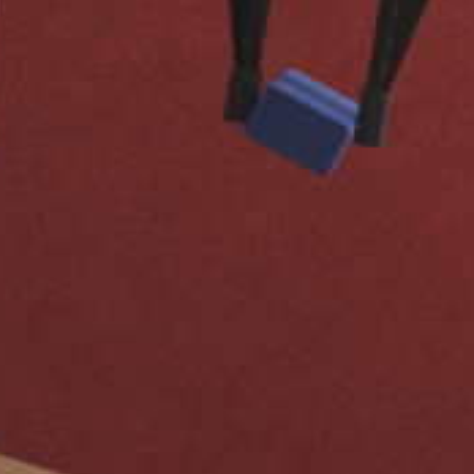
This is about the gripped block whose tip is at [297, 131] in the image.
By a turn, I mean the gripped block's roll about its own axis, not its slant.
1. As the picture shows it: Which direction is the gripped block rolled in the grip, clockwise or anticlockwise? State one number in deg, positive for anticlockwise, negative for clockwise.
-19
